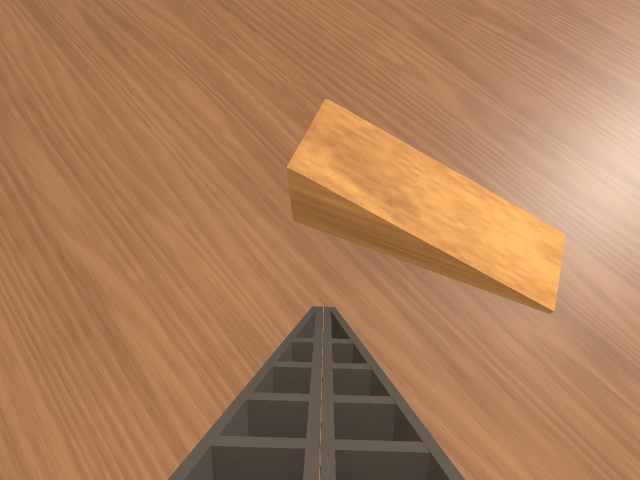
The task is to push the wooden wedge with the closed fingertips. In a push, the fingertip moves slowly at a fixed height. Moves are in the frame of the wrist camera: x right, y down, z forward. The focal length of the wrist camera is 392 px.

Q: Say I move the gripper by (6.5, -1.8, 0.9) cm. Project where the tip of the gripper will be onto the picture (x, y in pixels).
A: (507, 265)

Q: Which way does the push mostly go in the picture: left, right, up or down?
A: right

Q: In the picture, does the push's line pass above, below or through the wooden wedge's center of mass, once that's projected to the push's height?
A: Below it

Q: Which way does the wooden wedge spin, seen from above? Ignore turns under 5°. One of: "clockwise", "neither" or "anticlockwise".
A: anticlockwise
